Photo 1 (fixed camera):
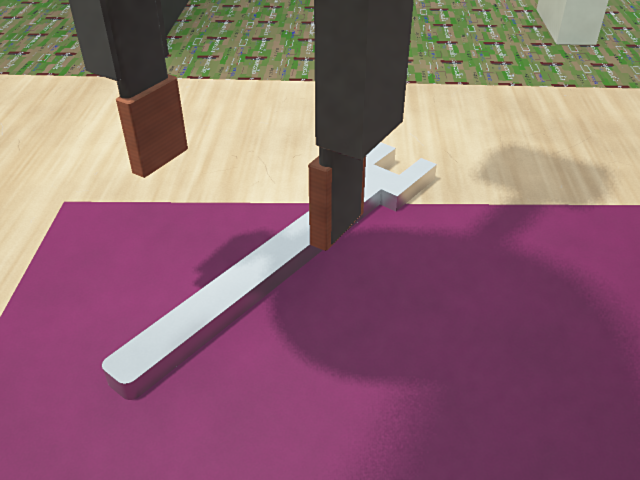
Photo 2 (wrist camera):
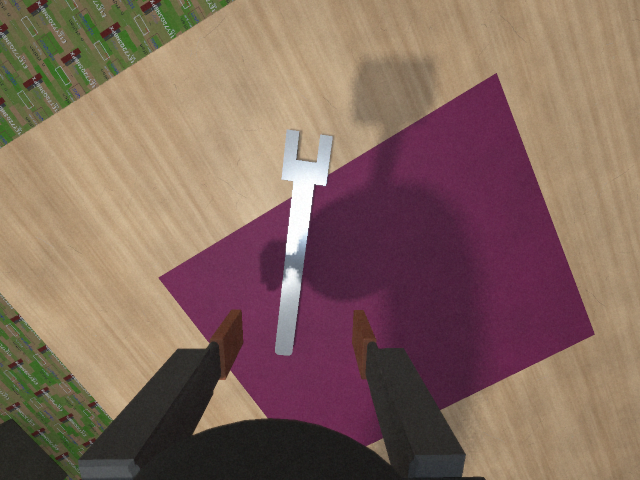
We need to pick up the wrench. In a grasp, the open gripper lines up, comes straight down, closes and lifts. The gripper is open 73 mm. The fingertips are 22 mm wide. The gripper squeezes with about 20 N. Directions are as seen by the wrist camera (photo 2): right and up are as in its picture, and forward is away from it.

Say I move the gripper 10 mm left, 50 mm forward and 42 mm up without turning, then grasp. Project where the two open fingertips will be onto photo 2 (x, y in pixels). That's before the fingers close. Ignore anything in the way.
(250, 257) and (333, 257)

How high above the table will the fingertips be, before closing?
3 mm

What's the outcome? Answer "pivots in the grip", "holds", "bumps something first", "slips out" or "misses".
holds

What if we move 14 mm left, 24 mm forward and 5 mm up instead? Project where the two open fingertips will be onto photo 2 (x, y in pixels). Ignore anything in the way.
(235, 308) and (330, 309)

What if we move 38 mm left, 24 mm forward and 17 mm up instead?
(204, 292) and (299, 293)

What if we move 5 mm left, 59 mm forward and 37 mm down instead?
(259, 341) and (338, 341)
